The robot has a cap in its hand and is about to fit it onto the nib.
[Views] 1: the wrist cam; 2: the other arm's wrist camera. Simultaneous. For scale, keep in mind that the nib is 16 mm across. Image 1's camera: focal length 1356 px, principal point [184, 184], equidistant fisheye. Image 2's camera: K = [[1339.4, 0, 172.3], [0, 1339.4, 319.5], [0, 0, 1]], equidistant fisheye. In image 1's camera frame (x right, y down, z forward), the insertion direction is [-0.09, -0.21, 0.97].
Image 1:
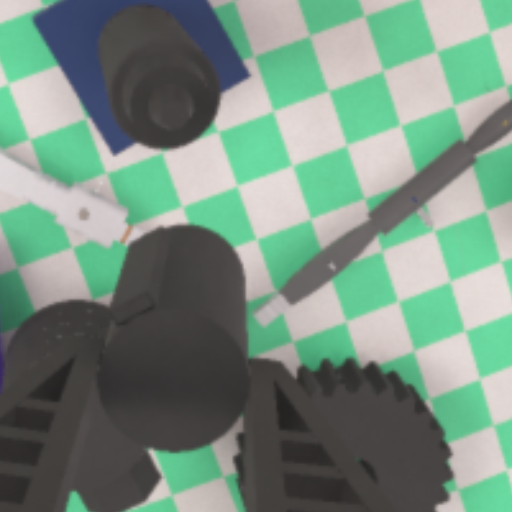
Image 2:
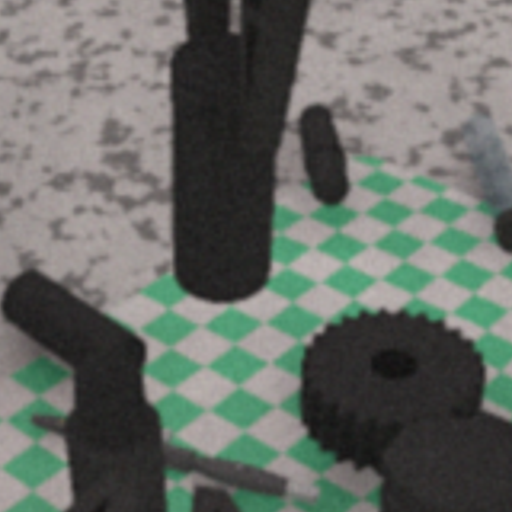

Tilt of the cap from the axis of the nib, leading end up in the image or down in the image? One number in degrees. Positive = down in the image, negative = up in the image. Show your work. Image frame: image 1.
Leading end at [185, 281]
50 mm back along its center line: [173, 380]
If it were straight, that would be at [218, 387]
The difference has a component of 7.9 px up in the image
At about 6.98 px/mm, that's 7.9 / 6.98 = 1.1 mm
Its rear end leans asin(1.1 / 50) = 1° that way, so its leading end points down in the image
So: 1
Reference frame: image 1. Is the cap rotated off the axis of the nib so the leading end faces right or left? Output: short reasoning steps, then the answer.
Leading end at [185, 281]
50 mm back along its center line: [173, 380]
If it were straight, that would be at [218, 387]
The difference has a component of 44.6 px left
At about 7.47 px/mm, that's 44.6 / 7.47 = 6.0 mm
Its rear end leans asin(6.0 / 50) = 7° that way, so its leading end points right
So: right
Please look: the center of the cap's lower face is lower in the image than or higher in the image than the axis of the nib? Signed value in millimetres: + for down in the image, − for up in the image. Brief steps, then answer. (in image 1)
Leading end at [185, 281], nib at [174, 114]
Gap along the axis ≈ 6.0 mm
Pushed straight on, it lands at [182, 272]
Its miss has a component of 157.5 px down in the image
Scale that way ≈ 5.72 px/mm
Offset = 157.5 / 5.72 = 27.5 mm
So: 27.5
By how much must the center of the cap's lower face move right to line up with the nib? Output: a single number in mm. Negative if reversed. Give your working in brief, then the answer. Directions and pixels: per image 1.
Leading end at [185, 281], nib at [174, 114]
Gap along the axis ≈ 6.0 mm
Pushed straight on, it lands at [182, 272]
Its miss has a component of 7.6 px right
Scale that way ≈ 5.84 px/mm
Offset = 7.6 / 5.84 = 1.3 mm
So: -1.3
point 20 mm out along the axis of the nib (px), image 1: [185, 136]
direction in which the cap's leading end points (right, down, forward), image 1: [0.03, -0.19, 0.98]
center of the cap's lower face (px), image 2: [221, 270]
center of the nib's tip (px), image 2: [104, 339]
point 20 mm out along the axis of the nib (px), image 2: [96, 257]
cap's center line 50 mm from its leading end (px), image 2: [226, 66]
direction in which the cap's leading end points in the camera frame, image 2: [0.01, 0.72, 0.70]
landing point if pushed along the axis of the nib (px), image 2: [222, 294]
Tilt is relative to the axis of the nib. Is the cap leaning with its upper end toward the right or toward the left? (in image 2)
Its upper end is leaning toward the right.
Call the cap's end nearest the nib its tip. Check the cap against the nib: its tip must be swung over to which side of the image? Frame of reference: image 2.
Right
